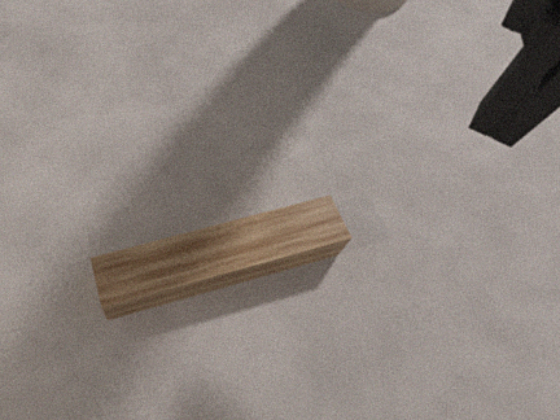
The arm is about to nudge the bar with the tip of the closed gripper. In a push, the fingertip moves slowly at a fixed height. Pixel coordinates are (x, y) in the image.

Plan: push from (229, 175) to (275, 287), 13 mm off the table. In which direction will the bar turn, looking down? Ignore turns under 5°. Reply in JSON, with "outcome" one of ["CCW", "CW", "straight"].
{"outcome": "CW"}
